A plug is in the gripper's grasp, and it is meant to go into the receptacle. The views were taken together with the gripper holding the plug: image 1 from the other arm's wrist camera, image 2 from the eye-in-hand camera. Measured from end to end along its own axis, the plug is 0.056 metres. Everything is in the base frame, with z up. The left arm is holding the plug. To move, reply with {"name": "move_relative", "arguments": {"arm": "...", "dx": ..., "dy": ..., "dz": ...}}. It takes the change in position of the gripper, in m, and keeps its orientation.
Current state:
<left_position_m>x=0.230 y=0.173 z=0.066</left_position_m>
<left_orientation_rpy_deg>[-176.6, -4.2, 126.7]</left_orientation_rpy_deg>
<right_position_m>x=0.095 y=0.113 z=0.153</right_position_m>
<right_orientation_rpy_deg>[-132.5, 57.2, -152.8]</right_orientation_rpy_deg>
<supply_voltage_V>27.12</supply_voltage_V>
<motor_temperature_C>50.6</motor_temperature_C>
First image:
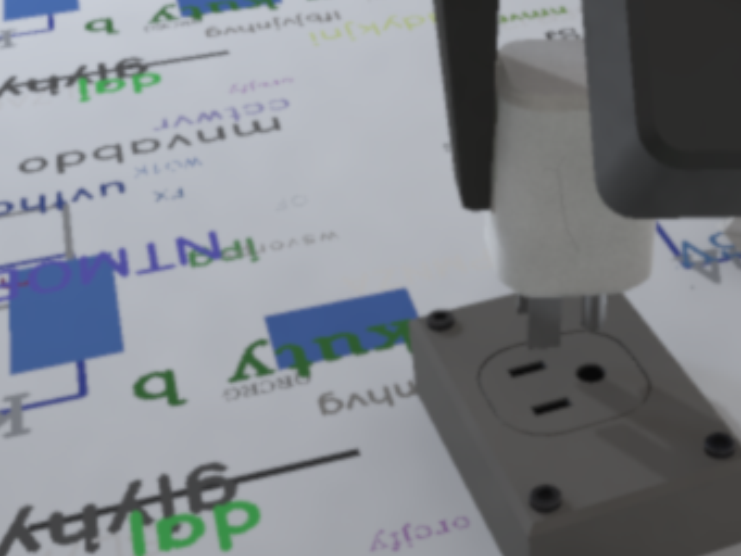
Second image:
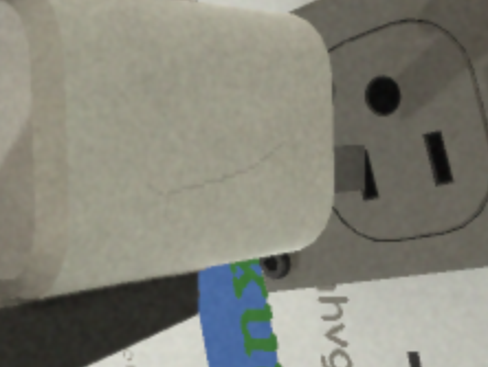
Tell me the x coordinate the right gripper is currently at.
0.095 m
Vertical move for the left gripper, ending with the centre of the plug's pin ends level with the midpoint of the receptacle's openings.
{"name": "move_relative", "arguments": {"arm": "left", "dx": 0.000, "dy": 0.000, "dz": -0.009}}
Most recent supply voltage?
27.12 V
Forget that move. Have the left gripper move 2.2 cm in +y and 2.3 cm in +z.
{"name": "move_relative", "arguments": {"arm": "left", "dx": 0.000, "dy": 0.022, "dz": 0.023}}
